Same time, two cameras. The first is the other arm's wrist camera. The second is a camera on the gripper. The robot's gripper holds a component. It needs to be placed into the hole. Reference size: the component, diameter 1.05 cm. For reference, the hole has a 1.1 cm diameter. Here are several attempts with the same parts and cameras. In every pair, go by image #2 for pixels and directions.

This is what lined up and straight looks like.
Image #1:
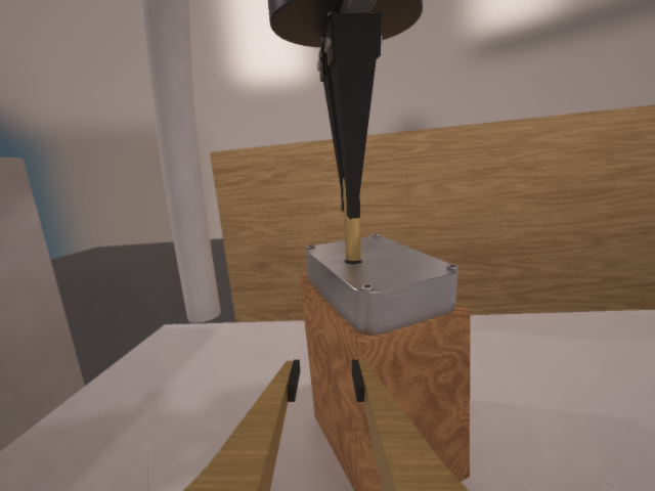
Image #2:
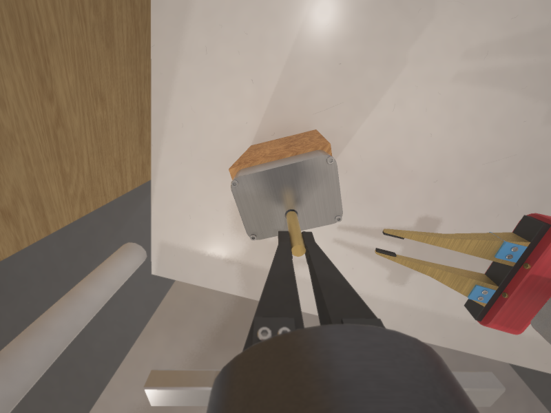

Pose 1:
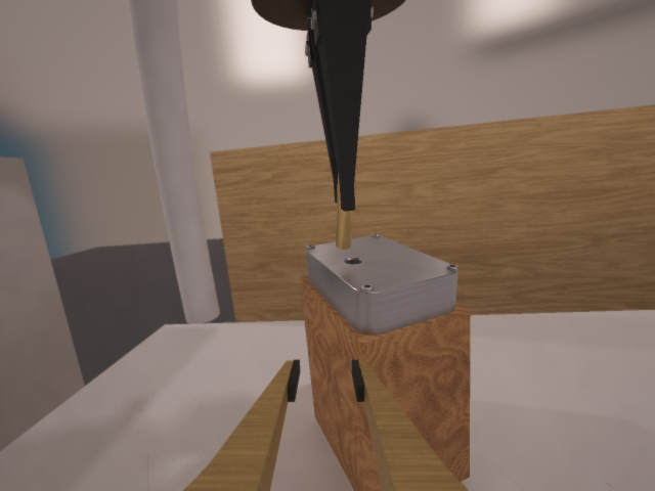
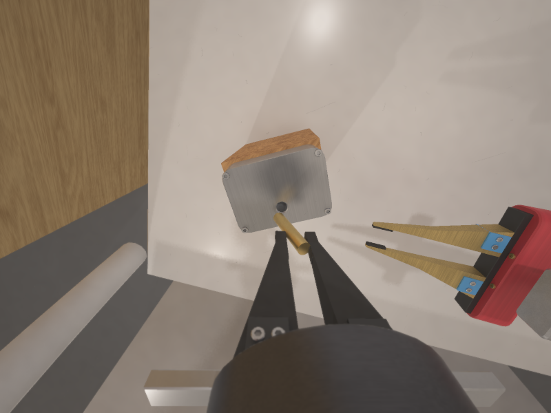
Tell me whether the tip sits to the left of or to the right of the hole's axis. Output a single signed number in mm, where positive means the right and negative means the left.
-4.2
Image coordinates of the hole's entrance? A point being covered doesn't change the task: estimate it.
(281, 207)
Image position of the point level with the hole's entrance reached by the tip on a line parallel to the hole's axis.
(278, 212)

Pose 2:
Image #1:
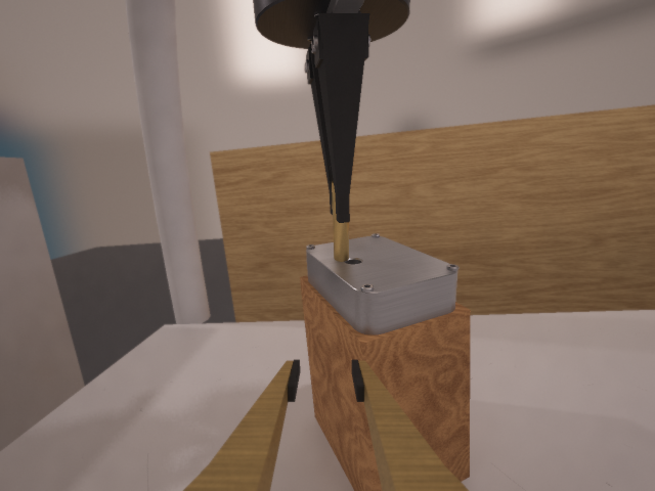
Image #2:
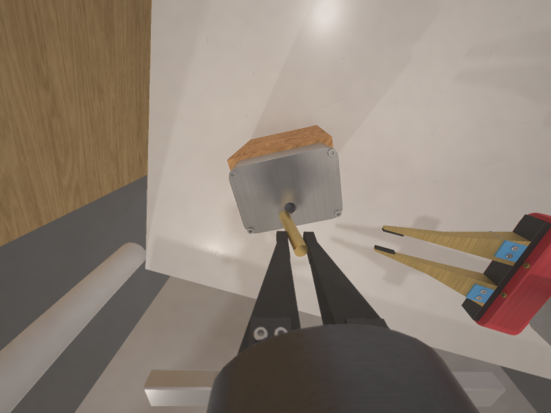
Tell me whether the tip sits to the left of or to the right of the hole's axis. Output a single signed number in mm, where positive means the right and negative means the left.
-6.7
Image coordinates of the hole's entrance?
(290, 208)
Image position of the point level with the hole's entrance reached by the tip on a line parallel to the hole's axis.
(284, 215)

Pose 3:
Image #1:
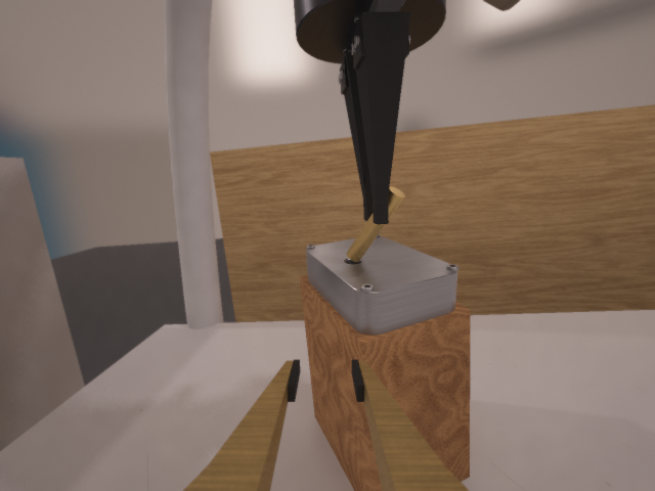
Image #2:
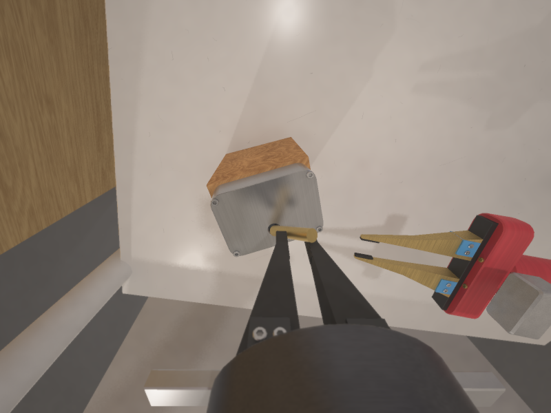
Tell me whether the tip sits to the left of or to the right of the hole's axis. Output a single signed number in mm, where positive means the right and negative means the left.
0.0
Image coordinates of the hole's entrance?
(274, 229)
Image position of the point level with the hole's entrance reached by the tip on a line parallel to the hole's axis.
(274, 229)

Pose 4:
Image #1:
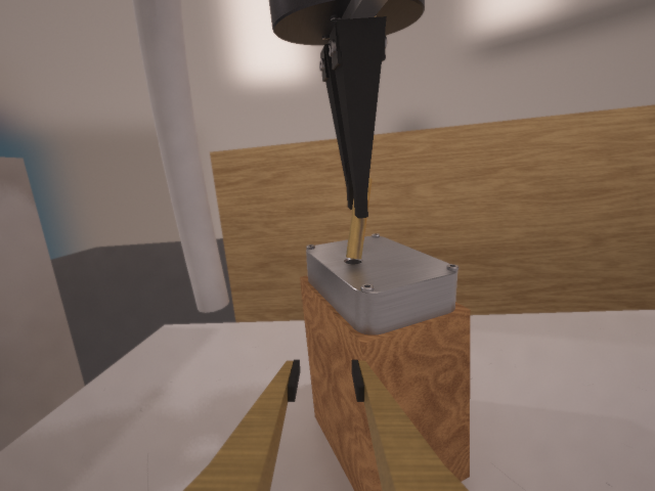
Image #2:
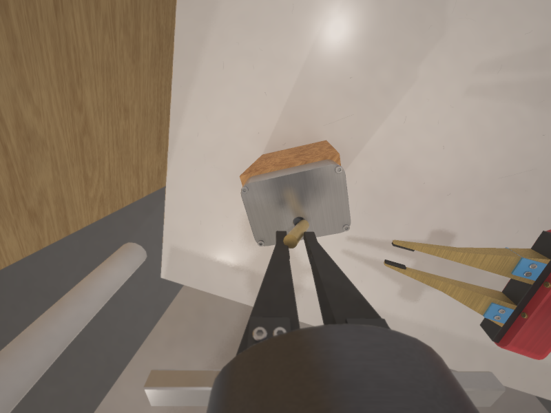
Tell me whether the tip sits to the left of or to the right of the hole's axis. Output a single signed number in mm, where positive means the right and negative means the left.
3.9
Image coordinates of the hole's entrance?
(299, 222)
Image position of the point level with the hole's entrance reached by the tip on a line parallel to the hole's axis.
(303, 223)

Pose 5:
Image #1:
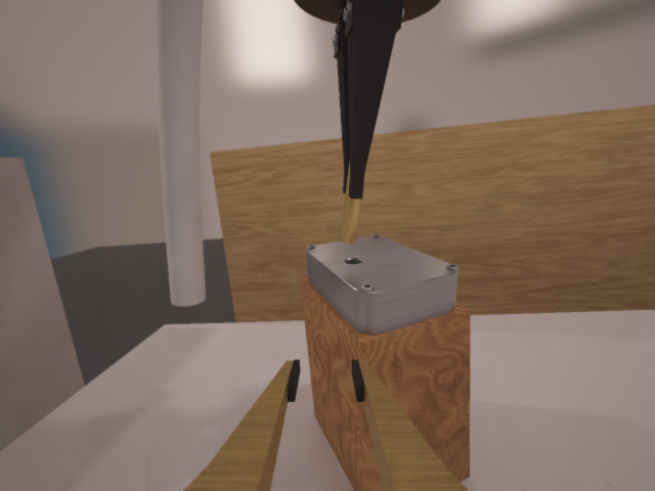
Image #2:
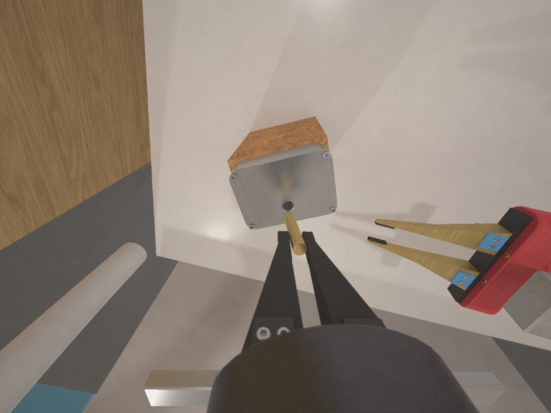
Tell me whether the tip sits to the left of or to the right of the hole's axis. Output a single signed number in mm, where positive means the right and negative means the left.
-0.5
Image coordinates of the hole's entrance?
(288, 206)
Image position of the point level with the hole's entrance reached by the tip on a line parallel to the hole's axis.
(287, 209)
